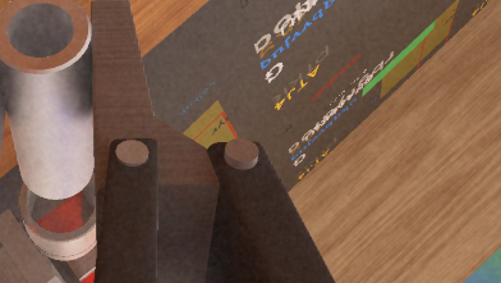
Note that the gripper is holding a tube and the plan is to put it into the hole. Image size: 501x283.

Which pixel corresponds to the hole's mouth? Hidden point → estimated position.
(61, 198)
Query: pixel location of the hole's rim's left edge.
(26, 203)
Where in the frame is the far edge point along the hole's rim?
(56, 164)
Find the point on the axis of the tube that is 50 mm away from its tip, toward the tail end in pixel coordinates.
(42, 44)
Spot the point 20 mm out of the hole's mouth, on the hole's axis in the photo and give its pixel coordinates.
(57, 176)
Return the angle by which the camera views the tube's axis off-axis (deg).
25°
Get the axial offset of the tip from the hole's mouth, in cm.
2.19 cm
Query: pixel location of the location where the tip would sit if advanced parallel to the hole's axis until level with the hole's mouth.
(60, 189)
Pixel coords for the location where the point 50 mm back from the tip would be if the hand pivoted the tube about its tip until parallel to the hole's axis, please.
(43, 77)
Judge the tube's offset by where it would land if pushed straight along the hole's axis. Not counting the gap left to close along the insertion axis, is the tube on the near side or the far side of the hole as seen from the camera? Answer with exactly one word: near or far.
far
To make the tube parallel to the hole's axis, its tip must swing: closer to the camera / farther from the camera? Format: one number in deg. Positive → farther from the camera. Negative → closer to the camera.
8
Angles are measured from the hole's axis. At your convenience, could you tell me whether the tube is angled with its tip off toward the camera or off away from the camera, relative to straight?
Toward
